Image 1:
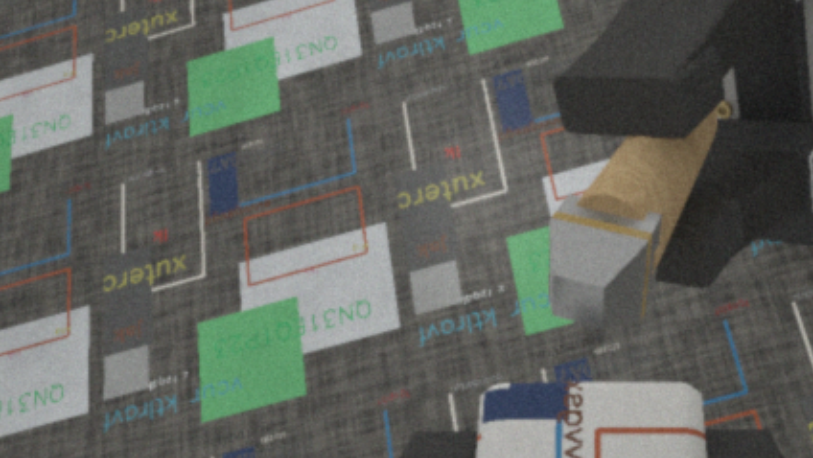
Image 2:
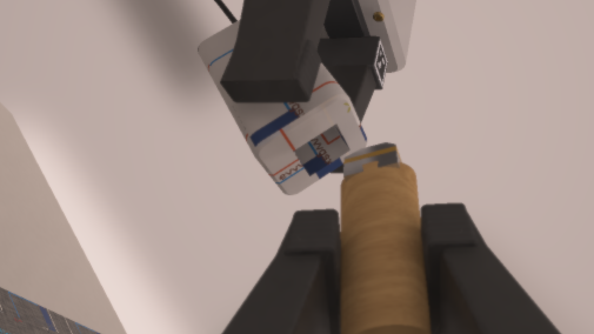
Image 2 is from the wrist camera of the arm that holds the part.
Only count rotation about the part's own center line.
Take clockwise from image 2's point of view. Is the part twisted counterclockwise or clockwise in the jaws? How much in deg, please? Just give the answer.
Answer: counterclockwise, 14.7°

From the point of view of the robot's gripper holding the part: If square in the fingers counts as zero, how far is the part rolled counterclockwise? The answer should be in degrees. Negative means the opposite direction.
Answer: 14.7

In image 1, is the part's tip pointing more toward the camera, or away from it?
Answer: toward

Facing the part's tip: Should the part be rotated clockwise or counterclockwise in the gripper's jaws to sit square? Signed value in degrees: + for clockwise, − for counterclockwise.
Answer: -14.7
